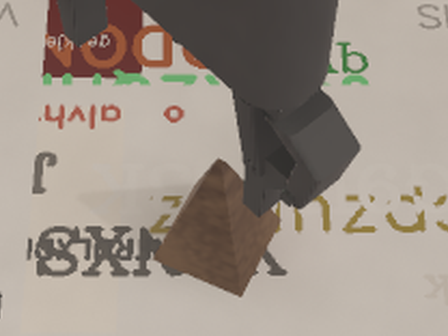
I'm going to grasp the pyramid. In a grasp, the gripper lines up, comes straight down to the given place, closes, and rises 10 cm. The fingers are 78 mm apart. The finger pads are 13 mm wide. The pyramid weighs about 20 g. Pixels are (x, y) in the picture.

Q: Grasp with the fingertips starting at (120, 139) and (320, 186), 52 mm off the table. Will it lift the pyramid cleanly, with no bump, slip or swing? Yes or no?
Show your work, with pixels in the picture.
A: Way in: clear.
The fingers overlap it by 6 mm from their tips.
Width at the pads: 7 mm
Once gripped, the pads press on it about 20° from head-on.
Weight: about 20 g
Center of mass: (218, 220), 0 mm horizontally from the middle of where it's gripped
The pads can hold that.
Answer: Yes
